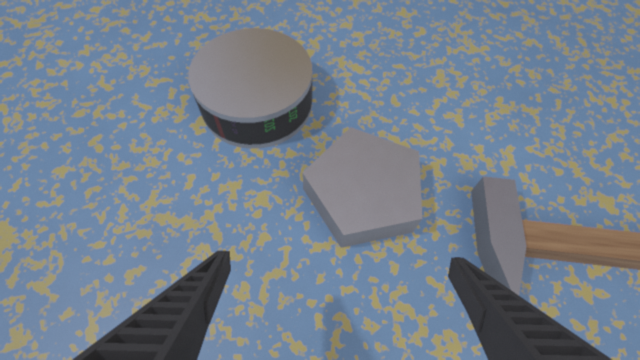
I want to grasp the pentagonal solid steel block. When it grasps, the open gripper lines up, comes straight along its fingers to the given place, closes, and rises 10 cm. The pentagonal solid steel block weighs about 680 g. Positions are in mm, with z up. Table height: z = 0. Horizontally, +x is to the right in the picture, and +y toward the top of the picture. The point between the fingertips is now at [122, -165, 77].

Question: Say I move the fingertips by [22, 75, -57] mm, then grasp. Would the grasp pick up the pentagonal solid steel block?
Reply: Yes

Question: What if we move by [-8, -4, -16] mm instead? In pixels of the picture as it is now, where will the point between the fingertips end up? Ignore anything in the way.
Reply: [320, 284]

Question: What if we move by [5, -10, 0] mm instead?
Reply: [354, 288]
